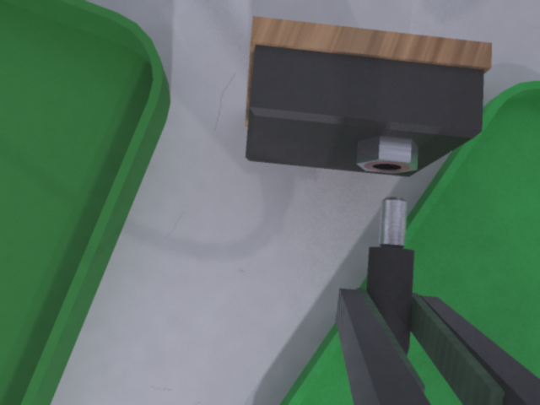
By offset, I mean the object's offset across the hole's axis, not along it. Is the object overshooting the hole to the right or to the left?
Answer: right

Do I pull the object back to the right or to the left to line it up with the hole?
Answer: left

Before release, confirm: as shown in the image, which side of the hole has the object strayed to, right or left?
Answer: Right
